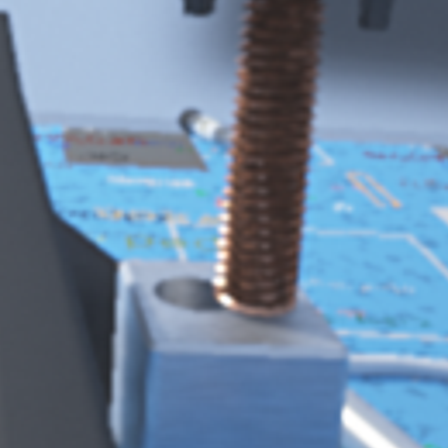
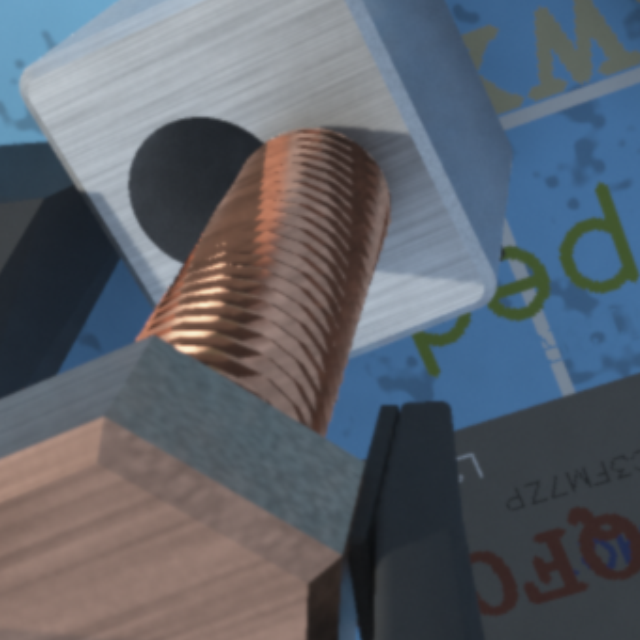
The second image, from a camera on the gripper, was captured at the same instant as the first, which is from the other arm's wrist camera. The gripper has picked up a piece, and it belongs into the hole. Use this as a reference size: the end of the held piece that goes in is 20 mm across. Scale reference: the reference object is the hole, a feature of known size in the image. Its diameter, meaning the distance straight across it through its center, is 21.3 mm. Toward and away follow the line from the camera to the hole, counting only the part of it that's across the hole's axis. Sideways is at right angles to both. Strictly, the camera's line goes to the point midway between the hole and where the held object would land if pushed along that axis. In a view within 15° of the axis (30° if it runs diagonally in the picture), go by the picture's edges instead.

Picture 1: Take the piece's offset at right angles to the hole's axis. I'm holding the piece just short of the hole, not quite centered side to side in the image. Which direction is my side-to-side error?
Rightward.
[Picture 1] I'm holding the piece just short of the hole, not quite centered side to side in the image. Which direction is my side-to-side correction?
Leftward.
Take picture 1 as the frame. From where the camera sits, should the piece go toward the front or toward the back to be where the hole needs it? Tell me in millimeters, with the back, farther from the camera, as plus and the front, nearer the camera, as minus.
+1.9 mm
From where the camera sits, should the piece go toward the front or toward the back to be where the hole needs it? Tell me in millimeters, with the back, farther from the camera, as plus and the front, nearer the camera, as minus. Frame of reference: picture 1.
+1.9 mm
